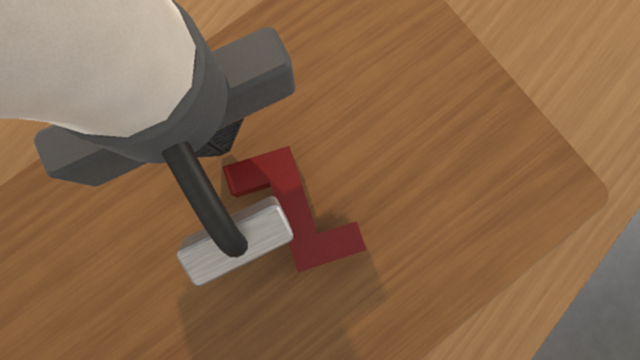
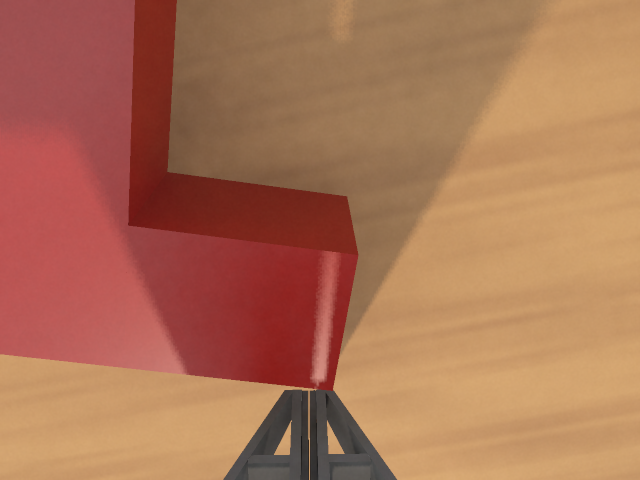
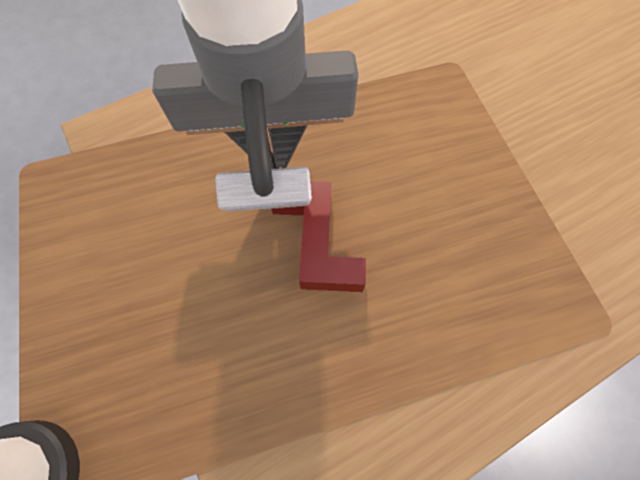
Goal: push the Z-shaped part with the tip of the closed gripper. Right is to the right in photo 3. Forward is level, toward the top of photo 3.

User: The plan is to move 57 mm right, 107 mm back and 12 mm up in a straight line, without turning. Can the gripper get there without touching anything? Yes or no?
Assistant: No
